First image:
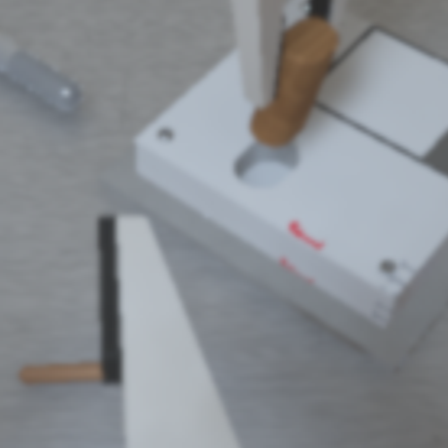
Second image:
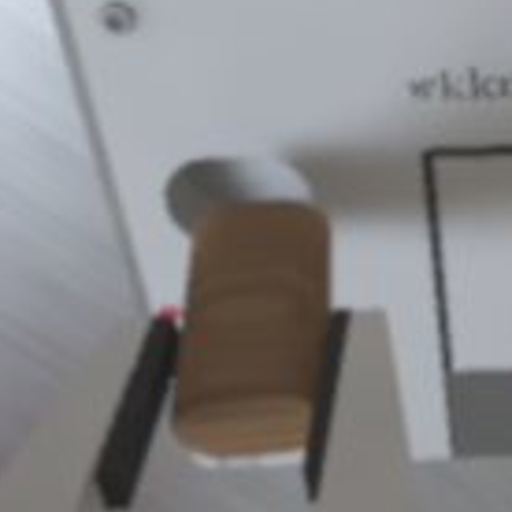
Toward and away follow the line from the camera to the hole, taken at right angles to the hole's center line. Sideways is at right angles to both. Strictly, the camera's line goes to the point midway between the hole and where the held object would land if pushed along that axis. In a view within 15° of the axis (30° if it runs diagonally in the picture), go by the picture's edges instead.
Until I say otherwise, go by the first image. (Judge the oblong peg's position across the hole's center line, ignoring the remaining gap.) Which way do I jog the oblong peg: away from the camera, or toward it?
toward

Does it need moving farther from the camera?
No.

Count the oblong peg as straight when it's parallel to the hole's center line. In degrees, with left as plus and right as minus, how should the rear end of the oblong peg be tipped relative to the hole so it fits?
+10°

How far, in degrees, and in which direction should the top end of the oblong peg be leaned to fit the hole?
10° to the left

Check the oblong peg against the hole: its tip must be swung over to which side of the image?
Right

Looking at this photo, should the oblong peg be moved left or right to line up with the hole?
It should be moved left.
